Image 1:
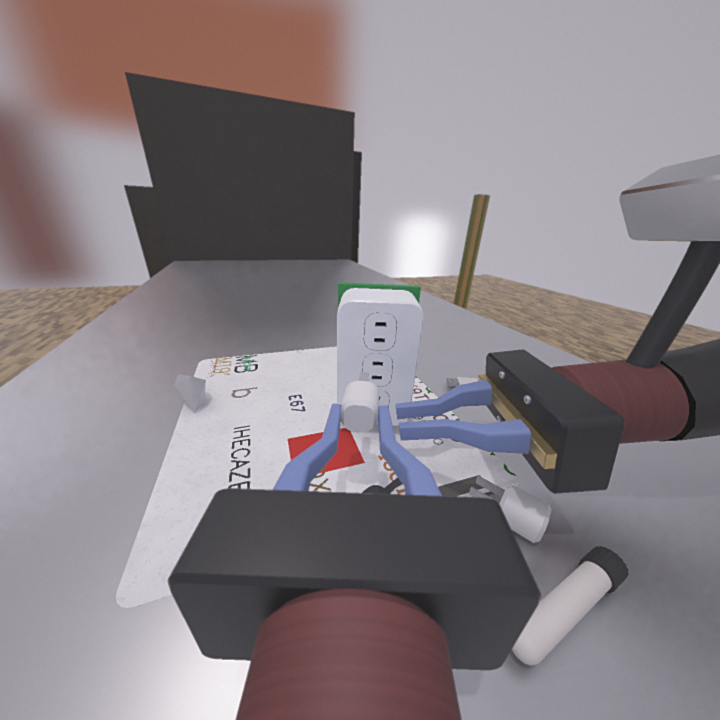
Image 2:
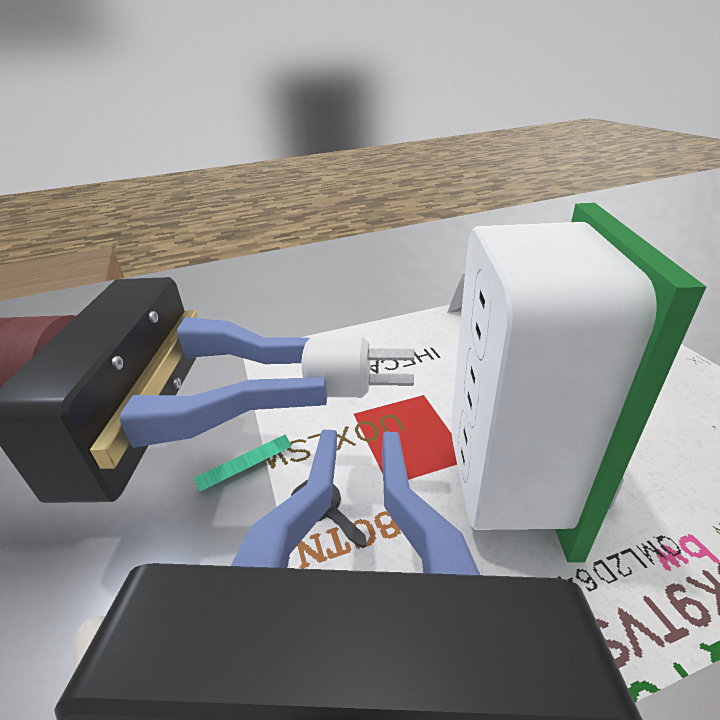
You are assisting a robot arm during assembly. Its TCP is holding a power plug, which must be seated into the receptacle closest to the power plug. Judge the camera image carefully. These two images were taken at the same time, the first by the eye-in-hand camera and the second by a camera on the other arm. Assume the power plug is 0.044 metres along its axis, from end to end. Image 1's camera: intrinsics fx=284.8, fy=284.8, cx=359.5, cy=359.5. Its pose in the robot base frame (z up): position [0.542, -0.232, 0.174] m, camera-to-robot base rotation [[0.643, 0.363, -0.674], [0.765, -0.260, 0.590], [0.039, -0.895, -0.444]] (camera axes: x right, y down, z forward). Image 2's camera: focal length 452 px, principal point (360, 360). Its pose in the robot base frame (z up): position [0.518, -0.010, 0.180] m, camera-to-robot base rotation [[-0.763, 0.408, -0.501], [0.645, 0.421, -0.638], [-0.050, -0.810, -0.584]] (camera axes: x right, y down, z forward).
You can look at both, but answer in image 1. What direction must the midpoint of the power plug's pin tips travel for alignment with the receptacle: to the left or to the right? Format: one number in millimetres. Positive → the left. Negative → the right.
-10
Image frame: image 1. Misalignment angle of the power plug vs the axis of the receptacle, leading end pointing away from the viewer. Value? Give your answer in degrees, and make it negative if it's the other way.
0
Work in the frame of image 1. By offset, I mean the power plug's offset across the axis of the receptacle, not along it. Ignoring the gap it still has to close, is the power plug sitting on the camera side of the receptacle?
Yes
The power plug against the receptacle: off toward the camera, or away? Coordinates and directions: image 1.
toward the camera
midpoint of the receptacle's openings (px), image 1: (377, 370)
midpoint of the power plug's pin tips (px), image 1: (364, 380)
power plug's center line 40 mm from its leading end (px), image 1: (359, 414)
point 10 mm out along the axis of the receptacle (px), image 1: (377, 376)
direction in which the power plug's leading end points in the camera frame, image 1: [0.09, -0.44, 0.89]
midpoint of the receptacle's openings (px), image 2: (471, 388)
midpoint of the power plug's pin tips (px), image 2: (414, 367)
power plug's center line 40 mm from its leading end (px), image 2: (317, 366)
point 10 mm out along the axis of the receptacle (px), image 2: (445, 388)
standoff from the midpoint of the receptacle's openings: 21 mm
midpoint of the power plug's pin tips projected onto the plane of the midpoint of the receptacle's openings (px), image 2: (467, 365)
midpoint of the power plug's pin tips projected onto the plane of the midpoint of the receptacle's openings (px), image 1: (364, 366)
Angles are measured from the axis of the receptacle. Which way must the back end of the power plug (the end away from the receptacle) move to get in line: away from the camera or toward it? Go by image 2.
Toward it
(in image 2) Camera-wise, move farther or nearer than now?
Nearer
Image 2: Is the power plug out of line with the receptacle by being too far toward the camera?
No
